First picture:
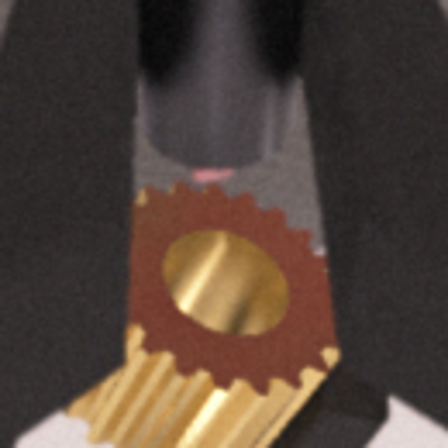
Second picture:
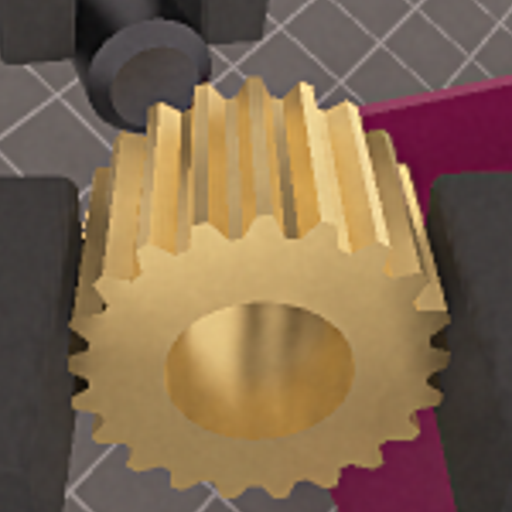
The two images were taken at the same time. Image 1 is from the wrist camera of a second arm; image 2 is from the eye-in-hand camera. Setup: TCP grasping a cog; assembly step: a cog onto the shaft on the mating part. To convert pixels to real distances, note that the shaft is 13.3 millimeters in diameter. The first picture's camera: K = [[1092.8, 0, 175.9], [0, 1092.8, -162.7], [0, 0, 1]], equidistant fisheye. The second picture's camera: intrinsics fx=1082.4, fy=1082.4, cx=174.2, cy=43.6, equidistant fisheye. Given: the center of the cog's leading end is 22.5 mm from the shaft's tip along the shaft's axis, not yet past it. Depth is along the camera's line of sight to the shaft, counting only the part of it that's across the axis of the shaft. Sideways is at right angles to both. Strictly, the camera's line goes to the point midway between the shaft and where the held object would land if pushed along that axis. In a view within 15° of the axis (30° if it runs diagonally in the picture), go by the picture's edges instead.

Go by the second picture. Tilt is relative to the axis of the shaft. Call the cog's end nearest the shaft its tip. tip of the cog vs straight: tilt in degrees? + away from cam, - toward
+11°
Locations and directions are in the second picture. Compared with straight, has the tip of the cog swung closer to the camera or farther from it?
farther
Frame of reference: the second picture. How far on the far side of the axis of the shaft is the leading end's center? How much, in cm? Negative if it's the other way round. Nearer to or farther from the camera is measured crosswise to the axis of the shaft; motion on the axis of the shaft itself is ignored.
+0.12
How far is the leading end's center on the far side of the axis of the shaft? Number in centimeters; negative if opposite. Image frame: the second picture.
+0.12
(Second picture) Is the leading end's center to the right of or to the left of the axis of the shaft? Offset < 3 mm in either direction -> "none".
none
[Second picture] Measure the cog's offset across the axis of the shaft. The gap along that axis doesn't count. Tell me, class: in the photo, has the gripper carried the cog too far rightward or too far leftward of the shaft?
It has carried it too far rightward.
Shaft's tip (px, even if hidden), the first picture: (216, 131)
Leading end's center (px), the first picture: (227, 281)
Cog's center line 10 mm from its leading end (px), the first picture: (193, 334)
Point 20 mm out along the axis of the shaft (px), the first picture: (210, 269)
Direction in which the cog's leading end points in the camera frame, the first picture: [0.33, -0.83, -0.44]
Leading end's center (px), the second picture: (251, 222)
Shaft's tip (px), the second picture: (155, 87)
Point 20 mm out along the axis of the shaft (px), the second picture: (222, 204)
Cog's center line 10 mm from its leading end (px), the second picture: (255, 297)
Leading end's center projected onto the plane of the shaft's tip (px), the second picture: (171, 89)
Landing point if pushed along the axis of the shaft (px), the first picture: (236, 127)
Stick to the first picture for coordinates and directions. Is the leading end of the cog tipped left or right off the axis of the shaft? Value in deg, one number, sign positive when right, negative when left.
+19
